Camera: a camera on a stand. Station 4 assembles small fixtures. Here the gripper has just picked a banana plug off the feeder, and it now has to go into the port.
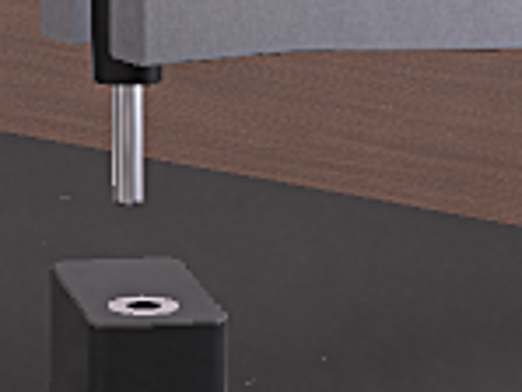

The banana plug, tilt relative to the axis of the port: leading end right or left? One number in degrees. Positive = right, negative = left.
1
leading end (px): (127, 203)
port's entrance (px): (143, 305)
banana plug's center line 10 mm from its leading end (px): (127, 134)
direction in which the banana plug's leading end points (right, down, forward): [-0.06, 0.97, 0.23]
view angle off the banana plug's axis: 76°
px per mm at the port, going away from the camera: 1.8
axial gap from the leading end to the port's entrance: 1.55 cm
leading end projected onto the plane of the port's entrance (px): (125, 308)
